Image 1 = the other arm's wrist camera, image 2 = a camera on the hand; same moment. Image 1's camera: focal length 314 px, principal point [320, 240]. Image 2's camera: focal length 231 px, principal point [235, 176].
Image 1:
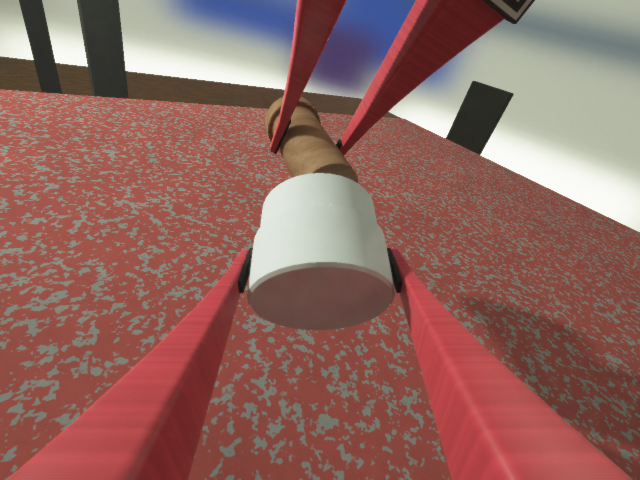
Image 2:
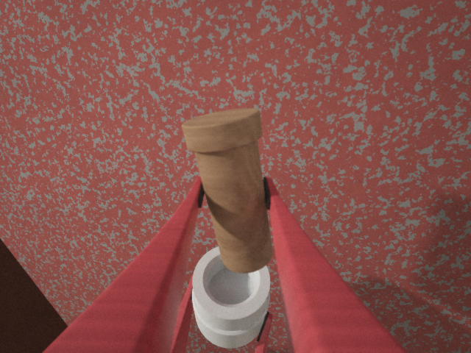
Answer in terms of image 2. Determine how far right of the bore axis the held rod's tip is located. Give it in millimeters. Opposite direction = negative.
6.7
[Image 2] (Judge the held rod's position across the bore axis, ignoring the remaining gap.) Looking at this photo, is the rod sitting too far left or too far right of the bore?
It's sitting too far right.
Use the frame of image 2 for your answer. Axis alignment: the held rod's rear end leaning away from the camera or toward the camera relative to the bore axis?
Away
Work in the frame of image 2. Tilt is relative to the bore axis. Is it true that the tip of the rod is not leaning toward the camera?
No
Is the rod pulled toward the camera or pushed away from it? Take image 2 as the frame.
pushed
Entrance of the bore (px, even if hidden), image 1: [318, 215]
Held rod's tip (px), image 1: [330, 190]
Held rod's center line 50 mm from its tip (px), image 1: [297, 132]
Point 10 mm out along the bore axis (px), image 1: [317, 195]
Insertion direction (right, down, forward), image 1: [0.03, 0.80, -0.60]
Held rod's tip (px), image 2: [246, 252]
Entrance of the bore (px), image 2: [231, 276]
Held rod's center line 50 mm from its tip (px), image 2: [226, 149]
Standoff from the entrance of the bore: 17.7 mm
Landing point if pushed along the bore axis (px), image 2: [245, 273]
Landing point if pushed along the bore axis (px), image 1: [332, 224]
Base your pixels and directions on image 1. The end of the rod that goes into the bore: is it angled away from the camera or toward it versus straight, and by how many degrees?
Toward the camera, 7°
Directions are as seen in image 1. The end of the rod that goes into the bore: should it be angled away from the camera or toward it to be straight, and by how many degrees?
Away from the camera, 7°
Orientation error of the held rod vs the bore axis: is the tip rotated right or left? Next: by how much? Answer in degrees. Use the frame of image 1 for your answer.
Right, 17°
